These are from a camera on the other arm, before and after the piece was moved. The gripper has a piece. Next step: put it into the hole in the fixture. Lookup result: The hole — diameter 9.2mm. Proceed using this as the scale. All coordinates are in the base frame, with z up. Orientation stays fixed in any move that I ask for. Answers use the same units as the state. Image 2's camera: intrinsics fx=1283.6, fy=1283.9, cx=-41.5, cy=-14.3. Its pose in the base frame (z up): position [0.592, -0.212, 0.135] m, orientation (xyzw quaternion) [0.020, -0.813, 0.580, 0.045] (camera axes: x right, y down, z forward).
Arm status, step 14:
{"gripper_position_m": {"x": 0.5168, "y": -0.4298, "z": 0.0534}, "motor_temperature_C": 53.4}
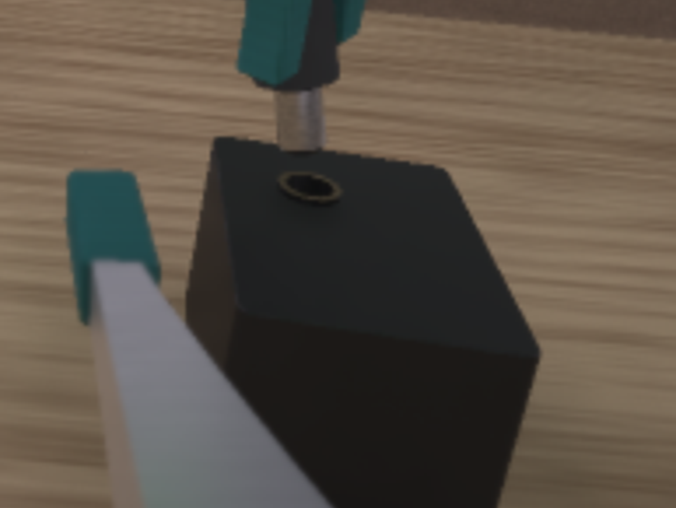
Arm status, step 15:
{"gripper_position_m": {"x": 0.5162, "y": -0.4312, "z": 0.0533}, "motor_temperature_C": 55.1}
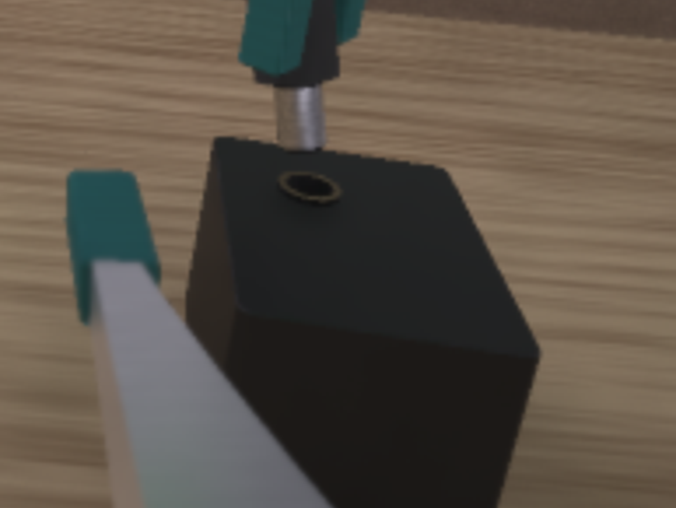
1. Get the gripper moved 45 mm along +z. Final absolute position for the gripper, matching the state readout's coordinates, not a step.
{"x": 0.5162, "y": -0.4312, "z": 0.0983}
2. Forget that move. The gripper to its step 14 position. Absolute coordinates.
{"x": 0.5168, "y": -0.4298, "z": 0.0534}
